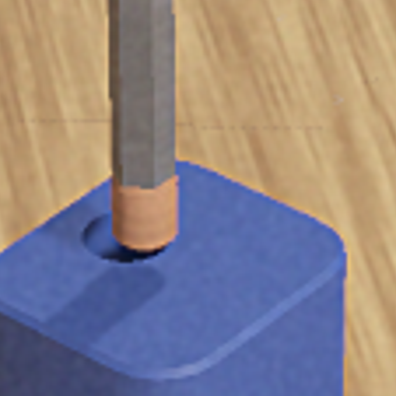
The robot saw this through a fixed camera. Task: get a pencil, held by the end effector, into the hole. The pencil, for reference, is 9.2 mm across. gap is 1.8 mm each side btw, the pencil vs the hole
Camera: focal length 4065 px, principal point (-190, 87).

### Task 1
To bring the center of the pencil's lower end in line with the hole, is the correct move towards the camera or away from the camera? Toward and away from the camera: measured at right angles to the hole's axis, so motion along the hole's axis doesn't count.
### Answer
away
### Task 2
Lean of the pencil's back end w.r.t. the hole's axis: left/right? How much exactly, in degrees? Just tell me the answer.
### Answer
0°
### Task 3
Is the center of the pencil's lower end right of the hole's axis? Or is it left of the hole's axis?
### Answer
right
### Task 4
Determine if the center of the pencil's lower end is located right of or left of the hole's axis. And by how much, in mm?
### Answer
right, 2.6 mm
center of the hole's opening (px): (126, 236)
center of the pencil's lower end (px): (144, 235)
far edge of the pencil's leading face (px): (144, 220)
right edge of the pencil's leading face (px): (169, 235)
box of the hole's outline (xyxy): [82, 210, 170, 262]
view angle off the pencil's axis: 54°
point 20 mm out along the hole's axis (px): (124, 121)
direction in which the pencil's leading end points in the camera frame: [0.06, 0.83, 0.55]
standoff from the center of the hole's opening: 6.1 mm
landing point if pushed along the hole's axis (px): (144, 270)
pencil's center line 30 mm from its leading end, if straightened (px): (142, 58)
